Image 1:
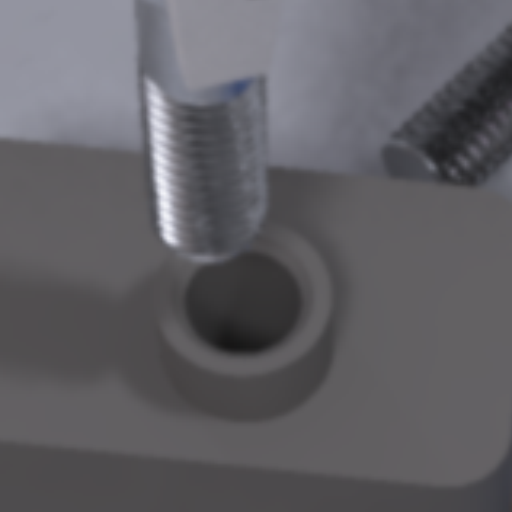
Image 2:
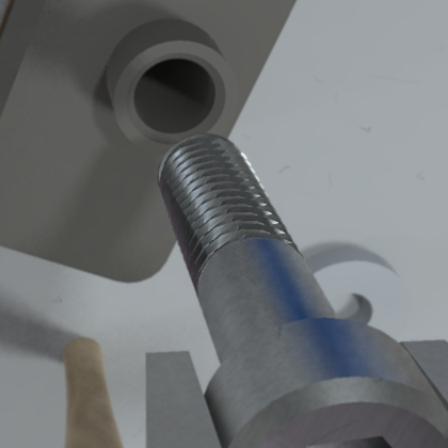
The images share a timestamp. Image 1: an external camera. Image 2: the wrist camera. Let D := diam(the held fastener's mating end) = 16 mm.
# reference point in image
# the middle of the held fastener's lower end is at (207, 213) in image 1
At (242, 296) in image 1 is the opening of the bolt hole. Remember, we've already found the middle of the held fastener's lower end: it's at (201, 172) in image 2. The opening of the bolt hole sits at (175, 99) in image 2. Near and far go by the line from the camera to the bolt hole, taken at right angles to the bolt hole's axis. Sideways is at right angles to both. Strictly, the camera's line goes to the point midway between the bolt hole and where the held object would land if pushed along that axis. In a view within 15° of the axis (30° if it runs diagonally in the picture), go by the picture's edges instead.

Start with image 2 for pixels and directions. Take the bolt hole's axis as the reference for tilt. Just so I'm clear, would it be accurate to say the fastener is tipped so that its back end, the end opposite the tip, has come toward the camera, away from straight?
Yes
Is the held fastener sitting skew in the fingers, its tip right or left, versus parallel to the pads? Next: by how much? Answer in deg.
0 degrees
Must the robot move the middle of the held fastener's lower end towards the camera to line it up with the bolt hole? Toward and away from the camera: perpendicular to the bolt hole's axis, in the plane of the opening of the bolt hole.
Yes
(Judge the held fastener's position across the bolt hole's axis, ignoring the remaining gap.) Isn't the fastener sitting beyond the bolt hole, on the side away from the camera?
Yes
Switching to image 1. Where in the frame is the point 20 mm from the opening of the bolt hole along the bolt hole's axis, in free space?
(235, 220)
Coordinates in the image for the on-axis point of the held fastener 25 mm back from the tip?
(203, 105)
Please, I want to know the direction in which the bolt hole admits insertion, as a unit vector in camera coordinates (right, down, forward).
[-0.05, 0.33, 0.94]
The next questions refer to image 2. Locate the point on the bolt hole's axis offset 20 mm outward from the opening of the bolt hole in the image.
(195, 143)
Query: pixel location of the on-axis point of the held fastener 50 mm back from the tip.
(280, 345)
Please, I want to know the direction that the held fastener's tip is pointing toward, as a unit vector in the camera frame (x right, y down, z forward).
[-0.01, -0.35, 0.94]
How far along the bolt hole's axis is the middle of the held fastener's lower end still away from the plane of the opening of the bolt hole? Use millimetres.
24.2 mm
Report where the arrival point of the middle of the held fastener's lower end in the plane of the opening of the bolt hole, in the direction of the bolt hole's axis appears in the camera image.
(177, 116)
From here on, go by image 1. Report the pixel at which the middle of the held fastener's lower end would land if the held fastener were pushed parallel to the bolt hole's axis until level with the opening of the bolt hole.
(217, 304)
